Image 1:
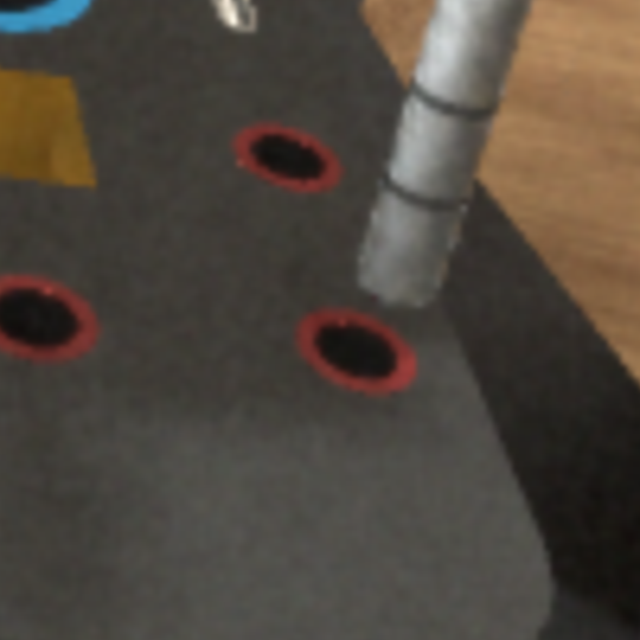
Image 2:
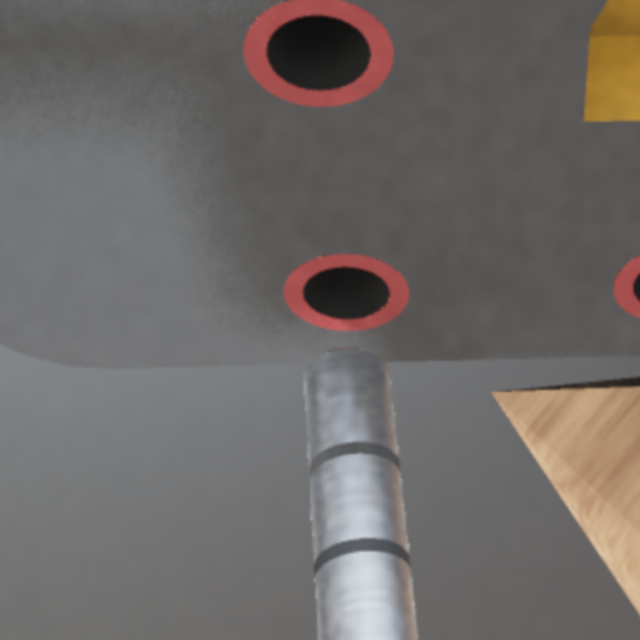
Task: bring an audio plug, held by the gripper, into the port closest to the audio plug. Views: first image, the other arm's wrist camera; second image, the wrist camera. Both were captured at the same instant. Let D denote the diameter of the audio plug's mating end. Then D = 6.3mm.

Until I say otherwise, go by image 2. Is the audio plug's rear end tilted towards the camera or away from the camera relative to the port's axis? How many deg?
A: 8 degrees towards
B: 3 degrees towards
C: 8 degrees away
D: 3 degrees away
B
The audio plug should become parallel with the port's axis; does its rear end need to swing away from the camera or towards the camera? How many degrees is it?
Away, 3 degrees
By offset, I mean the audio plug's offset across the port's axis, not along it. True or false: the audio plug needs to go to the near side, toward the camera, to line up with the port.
True
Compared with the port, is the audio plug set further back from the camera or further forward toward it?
Further back
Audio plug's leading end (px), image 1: (393, 291)
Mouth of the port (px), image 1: (356, 350)
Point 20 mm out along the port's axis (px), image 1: (444, 137)
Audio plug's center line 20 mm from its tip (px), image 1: (467, 54)
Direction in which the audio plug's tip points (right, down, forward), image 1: [-0.21, 0.85, 0.48]
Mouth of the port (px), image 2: (346, 293)
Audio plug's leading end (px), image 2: (346, 365)
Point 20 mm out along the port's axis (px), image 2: (339, 529)
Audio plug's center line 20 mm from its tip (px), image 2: (365, 611)
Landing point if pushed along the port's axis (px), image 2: (347, 301)
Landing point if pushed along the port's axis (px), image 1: (368, 351)
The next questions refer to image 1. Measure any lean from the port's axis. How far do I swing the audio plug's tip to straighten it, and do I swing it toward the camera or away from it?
4°, away from the camera
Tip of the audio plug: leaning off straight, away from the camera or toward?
Toward
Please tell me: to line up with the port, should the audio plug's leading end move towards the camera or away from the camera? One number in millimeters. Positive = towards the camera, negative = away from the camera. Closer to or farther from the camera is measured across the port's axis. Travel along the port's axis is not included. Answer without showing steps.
+0.5
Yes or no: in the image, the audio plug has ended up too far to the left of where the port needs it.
No
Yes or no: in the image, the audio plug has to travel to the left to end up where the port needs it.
Yes
